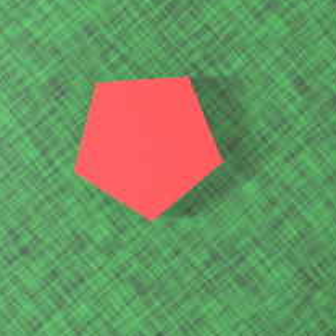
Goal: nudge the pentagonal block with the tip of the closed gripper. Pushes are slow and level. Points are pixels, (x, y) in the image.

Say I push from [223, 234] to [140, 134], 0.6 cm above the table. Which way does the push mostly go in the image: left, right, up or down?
up

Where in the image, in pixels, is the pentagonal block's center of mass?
[145, 142]

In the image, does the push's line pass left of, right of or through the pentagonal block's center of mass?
Through it

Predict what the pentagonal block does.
It slides along with almost no turn.
